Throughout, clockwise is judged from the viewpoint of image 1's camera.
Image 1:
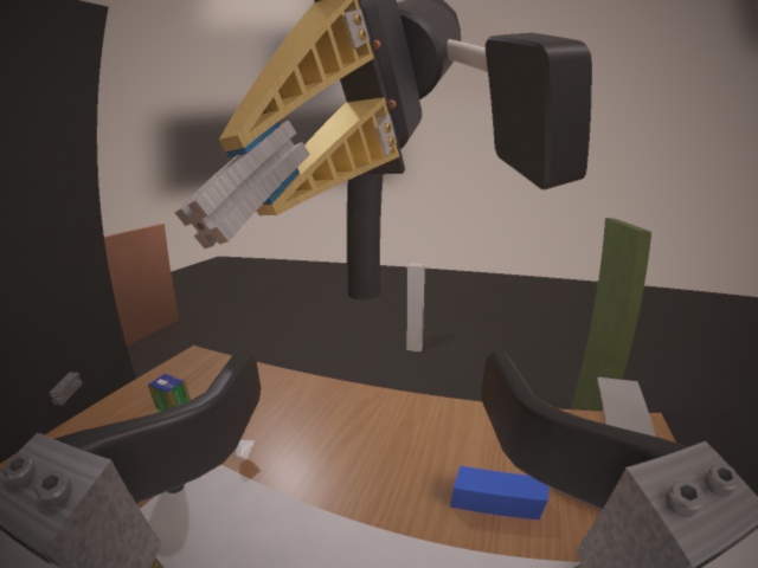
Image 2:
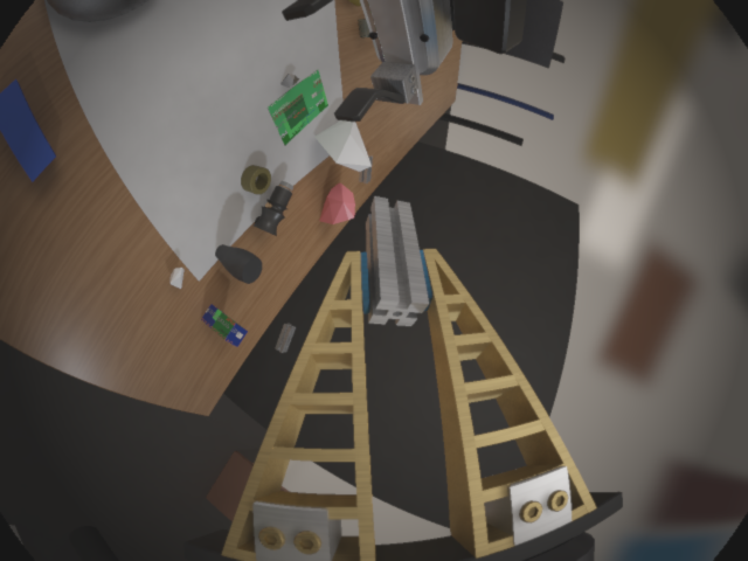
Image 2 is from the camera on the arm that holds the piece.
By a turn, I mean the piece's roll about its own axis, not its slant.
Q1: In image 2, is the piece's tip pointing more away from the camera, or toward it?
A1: away

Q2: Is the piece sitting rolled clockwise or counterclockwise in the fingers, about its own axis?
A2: counterclockwise
